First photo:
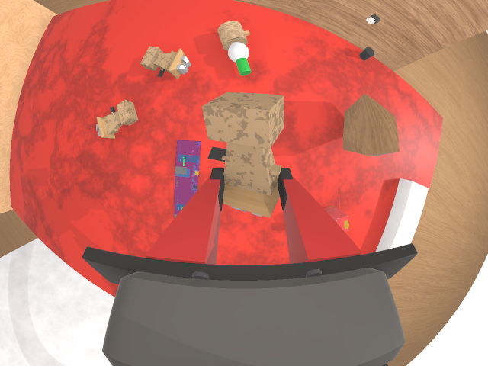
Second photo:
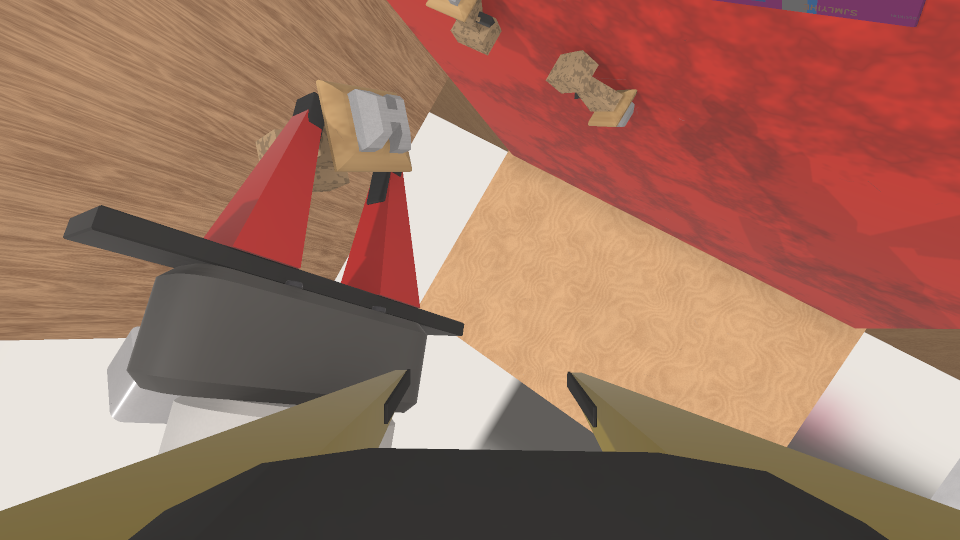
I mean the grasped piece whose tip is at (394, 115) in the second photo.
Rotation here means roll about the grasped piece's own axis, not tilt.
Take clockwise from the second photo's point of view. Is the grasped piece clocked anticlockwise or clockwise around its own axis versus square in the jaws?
Anticlockwise
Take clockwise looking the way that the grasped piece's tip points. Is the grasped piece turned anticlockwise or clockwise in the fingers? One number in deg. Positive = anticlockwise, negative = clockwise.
-25
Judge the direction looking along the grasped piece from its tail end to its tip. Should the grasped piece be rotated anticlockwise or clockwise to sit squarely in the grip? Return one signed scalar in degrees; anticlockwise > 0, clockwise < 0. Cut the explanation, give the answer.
+25
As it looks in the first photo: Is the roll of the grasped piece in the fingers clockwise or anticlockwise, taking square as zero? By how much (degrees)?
Clockwise, 25°
